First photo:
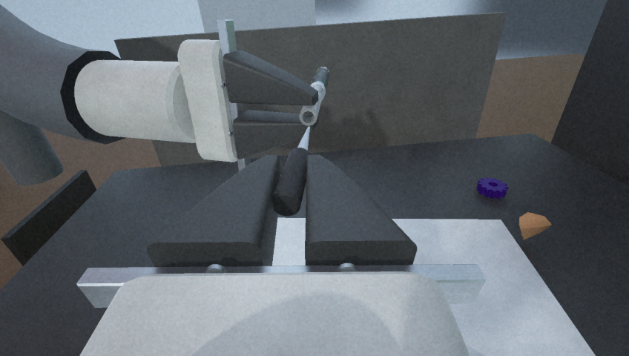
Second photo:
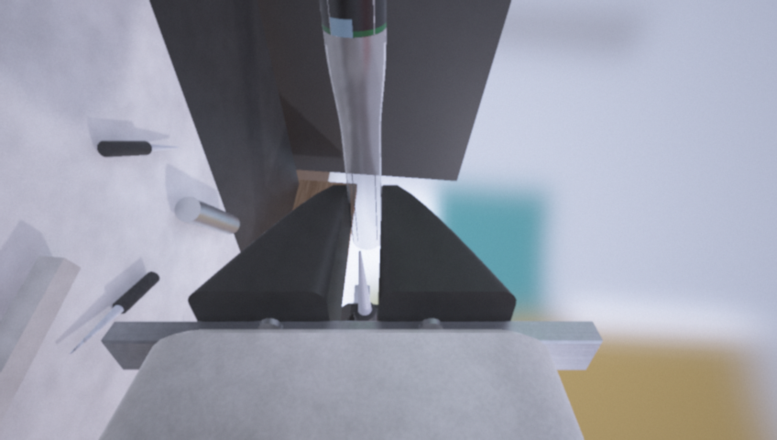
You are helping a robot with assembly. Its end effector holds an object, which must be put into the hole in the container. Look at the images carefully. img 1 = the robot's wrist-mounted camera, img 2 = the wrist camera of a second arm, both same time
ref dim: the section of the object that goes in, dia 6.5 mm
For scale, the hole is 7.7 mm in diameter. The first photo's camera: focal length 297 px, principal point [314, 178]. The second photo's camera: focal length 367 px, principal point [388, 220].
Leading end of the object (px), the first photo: [308, 127]
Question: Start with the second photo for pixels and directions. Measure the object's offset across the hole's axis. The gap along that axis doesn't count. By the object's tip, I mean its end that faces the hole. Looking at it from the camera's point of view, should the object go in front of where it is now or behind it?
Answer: front
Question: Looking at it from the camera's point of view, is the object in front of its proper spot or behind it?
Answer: behind
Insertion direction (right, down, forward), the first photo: [0.08, -0.48, 0.87]
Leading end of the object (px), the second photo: [359, 251]
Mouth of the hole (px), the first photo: [308, 117]
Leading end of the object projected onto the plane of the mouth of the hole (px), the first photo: [310, 122]
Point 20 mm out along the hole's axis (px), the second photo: [369, 270]
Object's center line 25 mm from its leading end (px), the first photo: [304, 142]
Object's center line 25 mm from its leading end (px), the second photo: [362, 287]
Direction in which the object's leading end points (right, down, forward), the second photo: [0.00, -0.70, -0.71]
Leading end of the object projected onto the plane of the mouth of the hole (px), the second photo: [358, 235]
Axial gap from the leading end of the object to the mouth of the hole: 9.3 mm
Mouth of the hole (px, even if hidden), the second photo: [367, 238]
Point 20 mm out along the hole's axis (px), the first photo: [304, 127]
